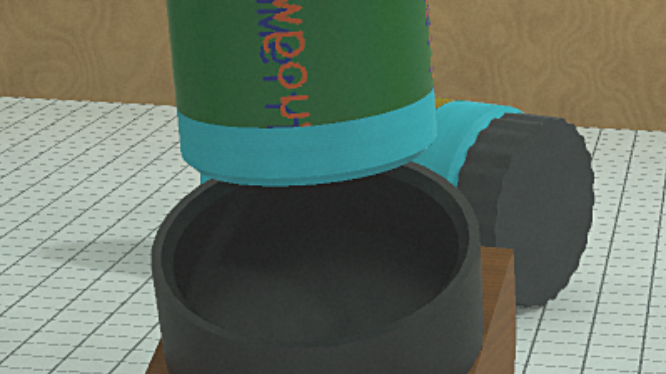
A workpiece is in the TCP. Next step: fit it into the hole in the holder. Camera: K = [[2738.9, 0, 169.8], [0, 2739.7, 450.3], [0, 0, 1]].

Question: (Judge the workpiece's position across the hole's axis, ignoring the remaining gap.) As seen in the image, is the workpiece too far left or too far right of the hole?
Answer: Too far right
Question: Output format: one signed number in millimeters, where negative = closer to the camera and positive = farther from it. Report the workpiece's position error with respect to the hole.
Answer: 8.1
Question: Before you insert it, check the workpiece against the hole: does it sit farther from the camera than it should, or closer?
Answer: Farther
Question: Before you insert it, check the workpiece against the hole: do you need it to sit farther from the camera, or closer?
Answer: Closer
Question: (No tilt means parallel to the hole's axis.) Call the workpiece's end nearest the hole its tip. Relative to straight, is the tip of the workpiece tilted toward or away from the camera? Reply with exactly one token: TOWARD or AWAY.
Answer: TOWARD
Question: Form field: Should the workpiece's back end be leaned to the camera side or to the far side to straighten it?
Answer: The back end should be leaned 20° to the camera side.
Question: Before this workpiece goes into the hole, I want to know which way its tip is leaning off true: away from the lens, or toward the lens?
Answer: Toward the lens
